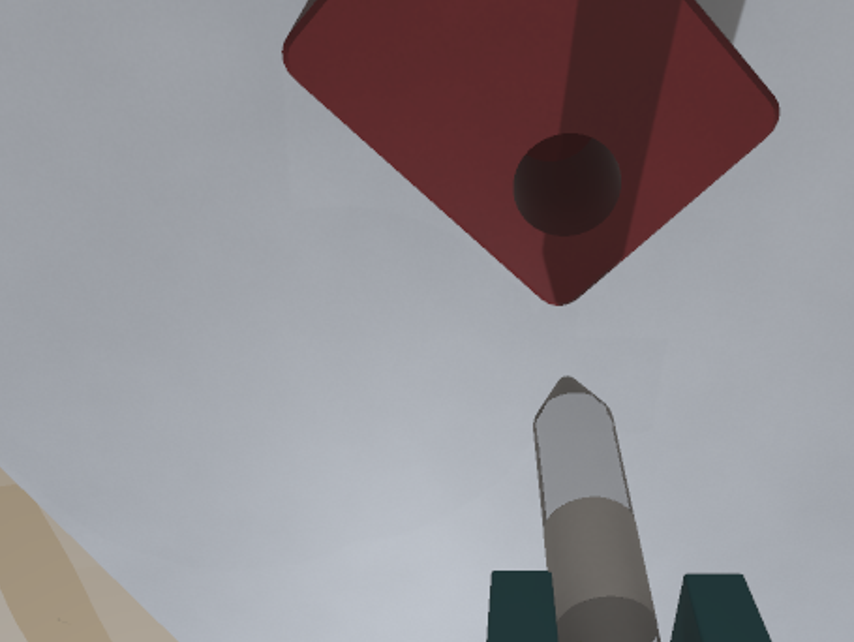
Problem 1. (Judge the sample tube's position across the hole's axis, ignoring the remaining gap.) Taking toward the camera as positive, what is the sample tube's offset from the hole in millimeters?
-32.0 mm
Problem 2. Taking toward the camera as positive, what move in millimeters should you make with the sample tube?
32.0 mm
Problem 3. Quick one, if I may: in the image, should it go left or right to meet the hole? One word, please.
right
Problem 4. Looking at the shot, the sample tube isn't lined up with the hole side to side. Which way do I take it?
Right
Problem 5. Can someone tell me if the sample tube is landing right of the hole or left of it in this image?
It's landing left of it.
